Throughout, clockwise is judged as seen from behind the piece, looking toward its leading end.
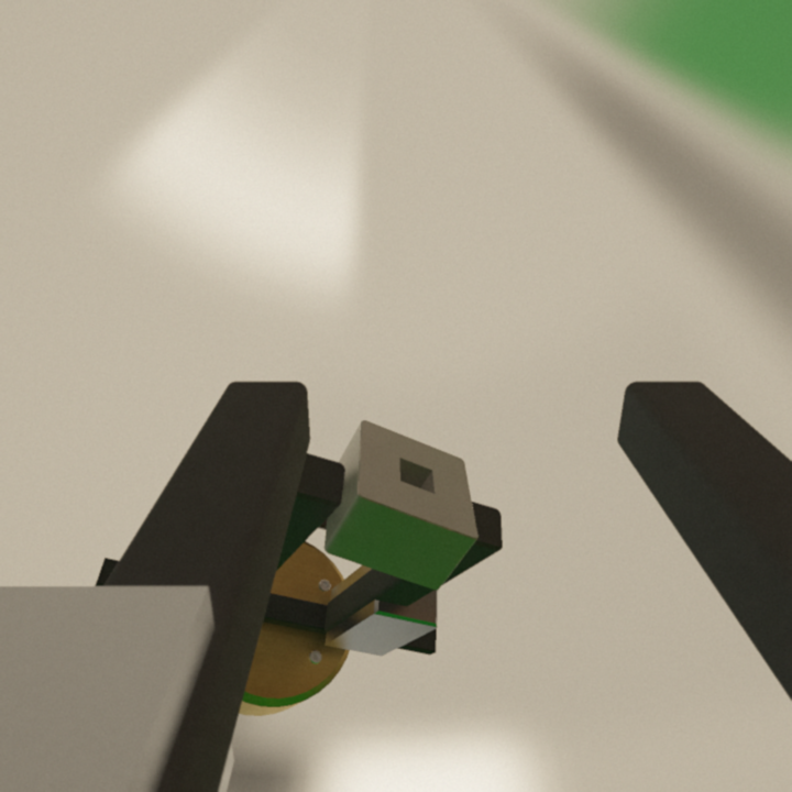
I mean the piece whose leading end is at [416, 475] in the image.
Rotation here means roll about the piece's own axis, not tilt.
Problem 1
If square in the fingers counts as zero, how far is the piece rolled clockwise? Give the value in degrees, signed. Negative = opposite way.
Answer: -6

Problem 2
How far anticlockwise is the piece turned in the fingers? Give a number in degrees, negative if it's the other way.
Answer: 6
